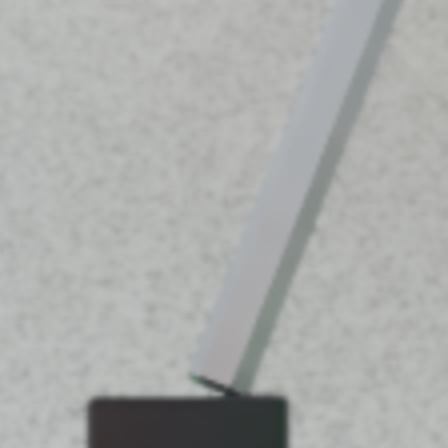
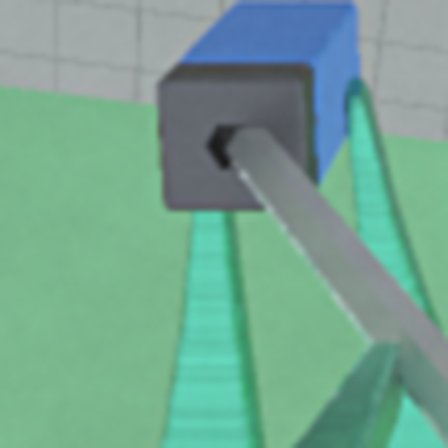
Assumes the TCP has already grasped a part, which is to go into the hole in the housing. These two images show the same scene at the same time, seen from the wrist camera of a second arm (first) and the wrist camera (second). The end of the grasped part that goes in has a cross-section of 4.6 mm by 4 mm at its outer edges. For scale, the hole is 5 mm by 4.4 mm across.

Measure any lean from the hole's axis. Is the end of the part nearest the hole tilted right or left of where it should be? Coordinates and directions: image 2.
left
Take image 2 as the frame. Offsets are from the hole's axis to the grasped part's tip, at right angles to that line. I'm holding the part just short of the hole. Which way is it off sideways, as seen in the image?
Right.
